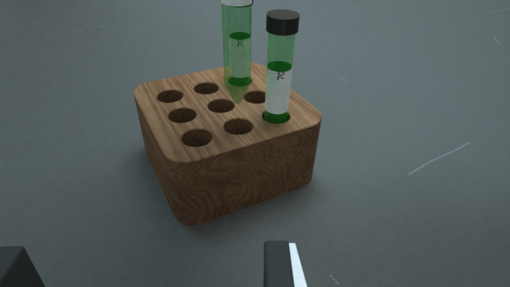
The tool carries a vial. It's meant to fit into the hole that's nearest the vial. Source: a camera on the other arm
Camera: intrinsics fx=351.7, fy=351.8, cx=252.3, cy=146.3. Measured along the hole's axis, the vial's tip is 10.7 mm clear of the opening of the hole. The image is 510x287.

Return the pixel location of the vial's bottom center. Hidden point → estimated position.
x=237, y=102
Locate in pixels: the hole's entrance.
x=238, y=125
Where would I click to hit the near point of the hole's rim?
x=238, y=134
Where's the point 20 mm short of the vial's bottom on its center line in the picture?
x=237, y=53
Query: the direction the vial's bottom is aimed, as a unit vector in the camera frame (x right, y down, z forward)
[-0.02, 0.79, 0.61]
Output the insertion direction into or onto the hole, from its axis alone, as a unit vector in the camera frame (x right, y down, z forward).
[-0.02, 0.79, 0.61]
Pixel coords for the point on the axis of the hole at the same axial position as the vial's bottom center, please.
x=238, y=102
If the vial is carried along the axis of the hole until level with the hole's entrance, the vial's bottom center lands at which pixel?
x=237, y=125
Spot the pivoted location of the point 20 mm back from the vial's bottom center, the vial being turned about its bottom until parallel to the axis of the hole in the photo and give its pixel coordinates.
x=237, y=53
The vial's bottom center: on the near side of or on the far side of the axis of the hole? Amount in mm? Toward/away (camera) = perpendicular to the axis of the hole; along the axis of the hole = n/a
0.6 mm to the far side
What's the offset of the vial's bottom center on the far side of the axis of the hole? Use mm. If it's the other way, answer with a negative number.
0.6
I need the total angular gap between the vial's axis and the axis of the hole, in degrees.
0.1
